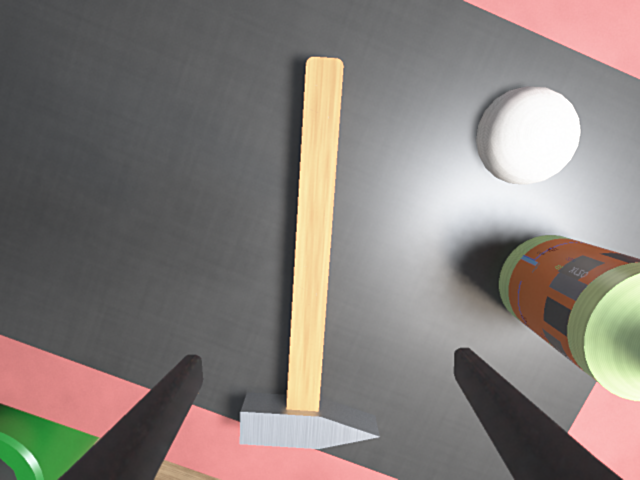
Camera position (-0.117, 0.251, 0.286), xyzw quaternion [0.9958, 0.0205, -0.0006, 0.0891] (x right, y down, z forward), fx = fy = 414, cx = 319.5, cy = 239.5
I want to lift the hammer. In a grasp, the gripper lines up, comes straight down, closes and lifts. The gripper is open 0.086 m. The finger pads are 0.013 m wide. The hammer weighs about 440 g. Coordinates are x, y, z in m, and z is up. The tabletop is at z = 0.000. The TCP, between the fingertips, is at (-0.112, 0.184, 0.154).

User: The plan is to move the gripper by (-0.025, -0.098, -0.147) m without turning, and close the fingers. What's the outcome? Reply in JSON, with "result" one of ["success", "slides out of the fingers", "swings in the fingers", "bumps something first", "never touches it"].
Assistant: {"result": "success"}

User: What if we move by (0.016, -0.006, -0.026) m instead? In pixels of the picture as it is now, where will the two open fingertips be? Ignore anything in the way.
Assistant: (259, 355) and (471, 349)

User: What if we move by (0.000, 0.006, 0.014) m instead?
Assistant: (189, 372) and (470, 365)

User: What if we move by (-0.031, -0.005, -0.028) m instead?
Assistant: (147, 344) and (356, 338)

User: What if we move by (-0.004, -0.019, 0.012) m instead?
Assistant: (179, 442) and (446, 436)

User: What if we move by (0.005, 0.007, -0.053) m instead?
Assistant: (245, 300) and (431, 295)

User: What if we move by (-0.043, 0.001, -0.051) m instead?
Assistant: (139, 309) and (325, 304)

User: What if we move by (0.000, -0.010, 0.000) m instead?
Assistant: (202, 396) and (451, 389)
